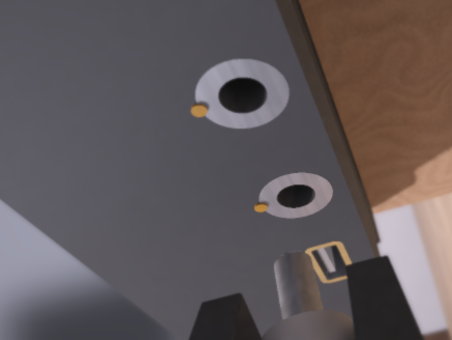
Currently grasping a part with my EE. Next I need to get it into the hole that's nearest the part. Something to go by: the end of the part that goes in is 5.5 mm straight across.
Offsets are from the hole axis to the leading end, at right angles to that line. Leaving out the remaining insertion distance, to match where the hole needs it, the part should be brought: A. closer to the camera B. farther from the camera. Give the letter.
A
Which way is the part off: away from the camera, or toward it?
away
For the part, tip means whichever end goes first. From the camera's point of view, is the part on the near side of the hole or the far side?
The far side.
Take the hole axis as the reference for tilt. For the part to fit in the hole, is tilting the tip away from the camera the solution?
No
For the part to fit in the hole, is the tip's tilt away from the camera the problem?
Yes
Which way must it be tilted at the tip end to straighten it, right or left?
right
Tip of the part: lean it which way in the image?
Right
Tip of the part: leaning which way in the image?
Left
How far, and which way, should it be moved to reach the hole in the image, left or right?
1.8 mm right
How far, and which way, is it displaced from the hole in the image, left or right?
1.8 mm left
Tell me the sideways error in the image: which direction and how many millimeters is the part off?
Left, 1.8 mm
